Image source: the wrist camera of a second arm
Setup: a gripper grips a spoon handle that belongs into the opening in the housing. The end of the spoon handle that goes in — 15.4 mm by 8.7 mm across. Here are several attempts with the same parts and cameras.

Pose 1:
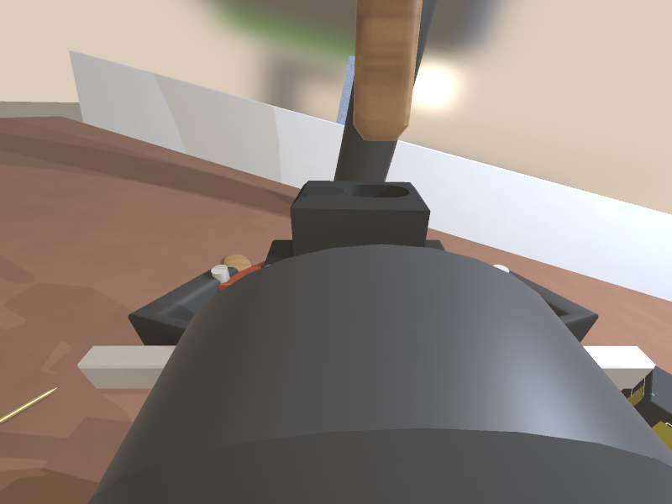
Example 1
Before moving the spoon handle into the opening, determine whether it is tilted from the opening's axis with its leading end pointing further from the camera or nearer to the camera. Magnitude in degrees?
0°
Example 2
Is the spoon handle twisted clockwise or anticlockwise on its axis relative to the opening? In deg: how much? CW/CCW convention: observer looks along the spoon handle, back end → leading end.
0°
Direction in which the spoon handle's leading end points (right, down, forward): [0.00, 0.88, 0.48]
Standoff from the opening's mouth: 14.6 mm

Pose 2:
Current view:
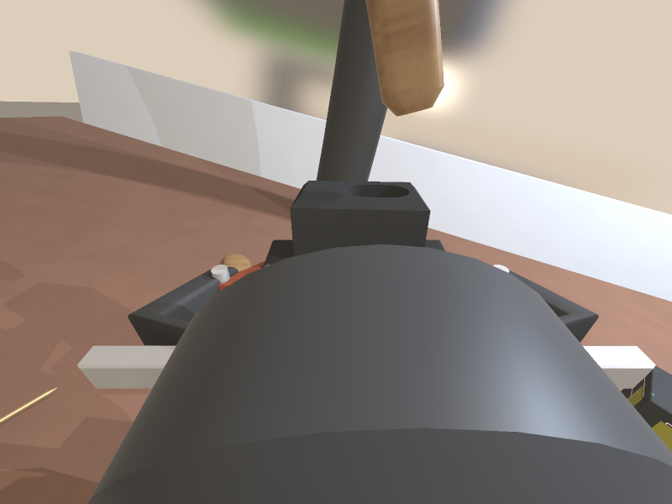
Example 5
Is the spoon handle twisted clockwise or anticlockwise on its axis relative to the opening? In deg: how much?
0°
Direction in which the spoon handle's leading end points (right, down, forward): [0.24, 0.86, 0.45]
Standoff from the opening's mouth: 22.1 mm

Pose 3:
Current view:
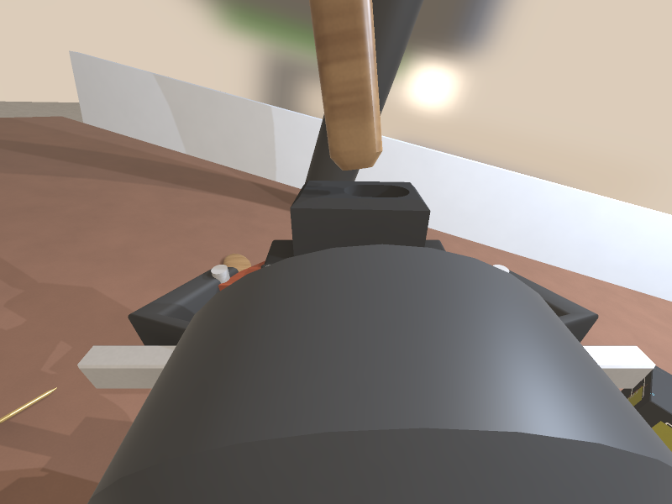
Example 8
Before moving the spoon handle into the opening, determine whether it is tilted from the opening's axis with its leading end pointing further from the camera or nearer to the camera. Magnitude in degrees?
Nearer, 6°
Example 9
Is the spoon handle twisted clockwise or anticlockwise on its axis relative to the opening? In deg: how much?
Clockwise, 4°
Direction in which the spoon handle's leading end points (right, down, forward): [0.13, 0.92, 0.37]
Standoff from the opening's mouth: 6.7 mm

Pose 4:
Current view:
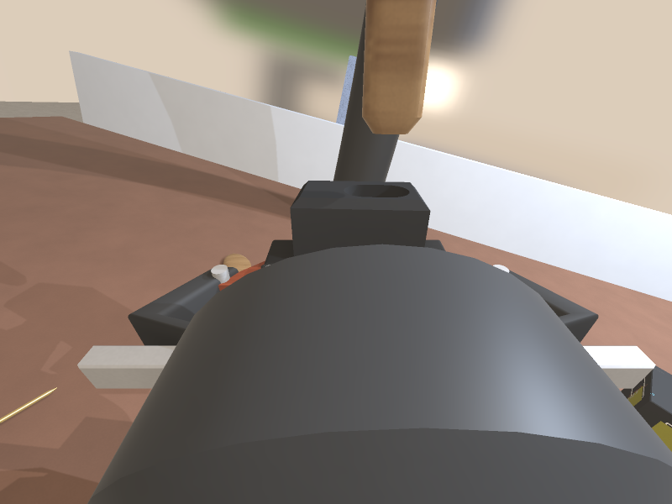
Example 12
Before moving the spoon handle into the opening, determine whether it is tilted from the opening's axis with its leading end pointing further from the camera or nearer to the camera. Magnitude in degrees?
Nearer, 1°
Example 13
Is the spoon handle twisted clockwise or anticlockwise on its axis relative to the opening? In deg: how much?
0°
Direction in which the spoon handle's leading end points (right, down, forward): [0.00, 0.89, 0.46]
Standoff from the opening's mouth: 16.9 mm

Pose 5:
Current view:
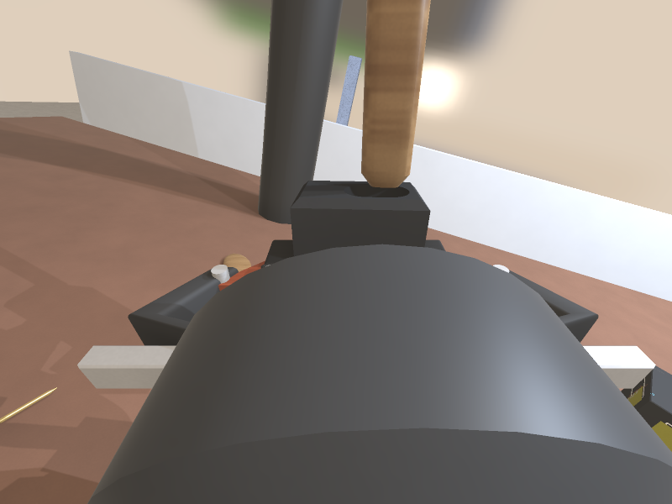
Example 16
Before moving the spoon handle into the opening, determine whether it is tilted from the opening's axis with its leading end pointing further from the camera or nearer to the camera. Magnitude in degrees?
Further, 2°
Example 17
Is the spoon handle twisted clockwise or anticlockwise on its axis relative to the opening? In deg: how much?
Clockwise, 5°
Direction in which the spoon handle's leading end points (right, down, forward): [0.00, 0.87, 0.50]
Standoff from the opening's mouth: 0.2 mm

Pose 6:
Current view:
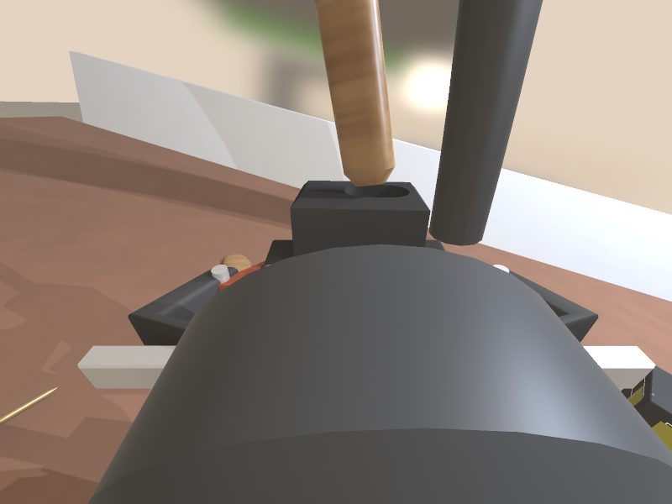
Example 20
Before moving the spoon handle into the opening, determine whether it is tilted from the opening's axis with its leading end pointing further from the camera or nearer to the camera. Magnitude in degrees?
Nearer, 5°
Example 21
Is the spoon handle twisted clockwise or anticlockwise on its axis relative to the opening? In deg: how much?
Clockwise, 22°
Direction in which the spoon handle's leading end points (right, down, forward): [0.18, 0.91, 0.38]
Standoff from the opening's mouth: 2.8 mm

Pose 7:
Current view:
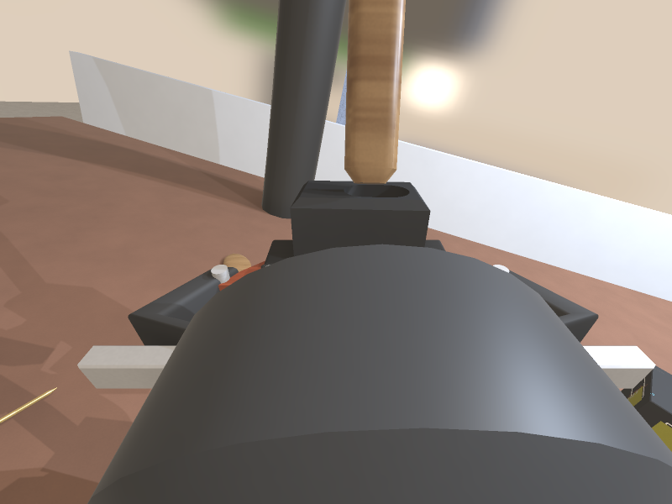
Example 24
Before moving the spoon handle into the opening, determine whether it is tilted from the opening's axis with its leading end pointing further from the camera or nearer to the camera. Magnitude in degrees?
Nearer, 20°
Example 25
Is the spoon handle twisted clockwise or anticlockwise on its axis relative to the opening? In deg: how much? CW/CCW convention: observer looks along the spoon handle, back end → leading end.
Anticlockwise, 1°
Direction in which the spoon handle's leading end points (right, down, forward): [-0.02, 0.99, 0.15]
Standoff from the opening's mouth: 2.8 mm

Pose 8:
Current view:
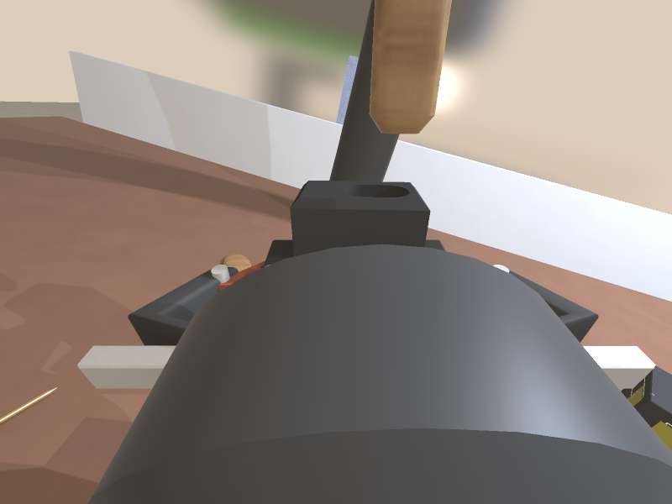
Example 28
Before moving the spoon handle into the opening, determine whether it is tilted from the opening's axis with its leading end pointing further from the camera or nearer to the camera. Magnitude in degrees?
0°
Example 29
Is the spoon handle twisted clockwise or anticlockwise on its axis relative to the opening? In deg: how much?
0°
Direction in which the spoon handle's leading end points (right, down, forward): [0.00, 0.88, 0.48]
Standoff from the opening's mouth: 17.7 mm
